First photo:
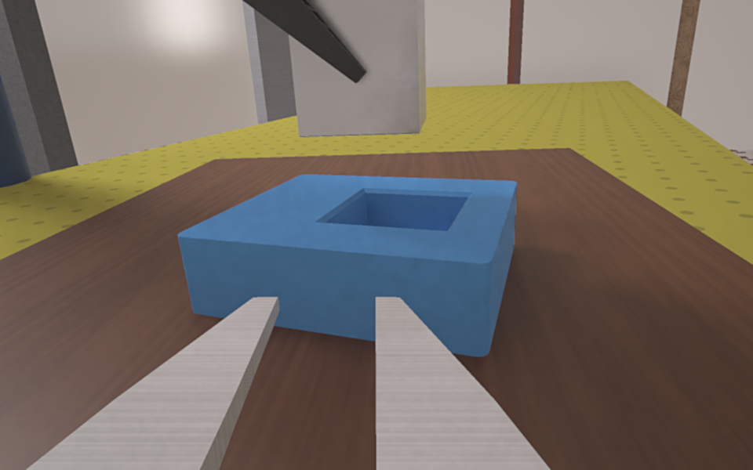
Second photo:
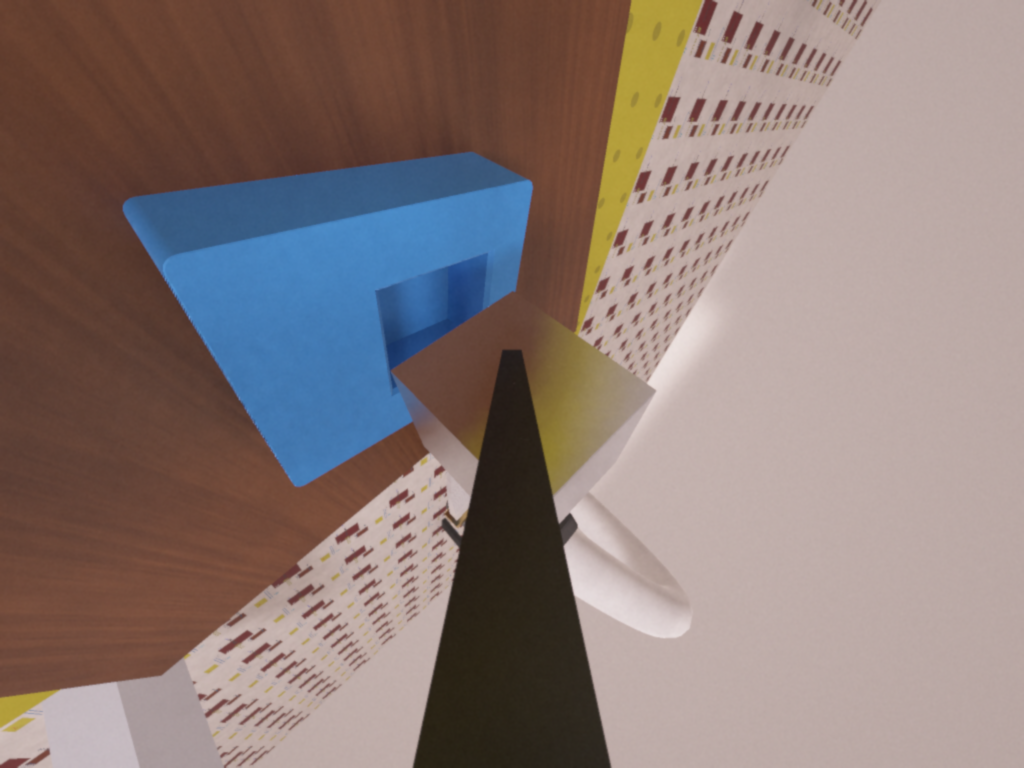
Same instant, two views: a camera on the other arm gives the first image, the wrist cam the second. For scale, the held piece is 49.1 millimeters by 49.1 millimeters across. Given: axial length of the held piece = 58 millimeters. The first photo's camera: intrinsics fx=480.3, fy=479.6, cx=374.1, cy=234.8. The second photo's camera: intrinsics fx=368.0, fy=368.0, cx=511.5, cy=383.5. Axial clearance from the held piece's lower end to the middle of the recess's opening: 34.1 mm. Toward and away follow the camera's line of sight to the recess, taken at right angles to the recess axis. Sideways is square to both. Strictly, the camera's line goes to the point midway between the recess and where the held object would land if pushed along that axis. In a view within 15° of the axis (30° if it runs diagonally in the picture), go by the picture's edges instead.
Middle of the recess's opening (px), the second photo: (441, 325)
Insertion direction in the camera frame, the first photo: [0.05, 0.94, 0.34]
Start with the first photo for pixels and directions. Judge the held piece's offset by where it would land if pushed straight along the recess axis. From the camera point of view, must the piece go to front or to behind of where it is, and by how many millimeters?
To front, 11.7 mm
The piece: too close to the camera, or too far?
Too far
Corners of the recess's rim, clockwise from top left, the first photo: (320, 220), (365, 189), (468, 193), (445, 229)
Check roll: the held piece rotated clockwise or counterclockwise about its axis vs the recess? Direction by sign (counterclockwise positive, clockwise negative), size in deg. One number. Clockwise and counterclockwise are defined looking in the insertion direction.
11
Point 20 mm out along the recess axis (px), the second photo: (470, 349)
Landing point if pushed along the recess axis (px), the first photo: (372, 200)
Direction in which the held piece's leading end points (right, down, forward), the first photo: [0.05, 0.94, 0.34]
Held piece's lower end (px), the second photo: (464, 373)
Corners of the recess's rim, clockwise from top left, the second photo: (380, 292), (491, 254), (481, 346), (394, 391)
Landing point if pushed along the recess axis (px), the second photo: (410, 325)
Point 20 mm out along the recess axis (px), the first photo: (398, 162)
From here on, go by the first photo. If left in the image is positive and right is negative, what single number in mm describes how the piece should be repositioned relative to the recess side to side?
-12.4 mm
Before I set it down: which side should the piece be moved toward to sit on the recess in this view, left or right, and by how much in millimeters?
Right, 12.4 millimeters
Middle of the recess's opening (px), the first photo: (399, 206)
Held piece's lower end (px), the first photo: (368, 127)
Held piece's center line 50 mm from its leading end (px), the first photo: (361, 4)
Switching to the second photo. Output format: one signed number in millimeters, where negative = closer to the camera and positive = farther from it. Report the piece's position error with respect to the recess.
-14.7
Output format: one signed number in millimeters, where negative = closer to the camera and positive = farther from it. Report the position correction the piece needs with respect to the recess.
14.7
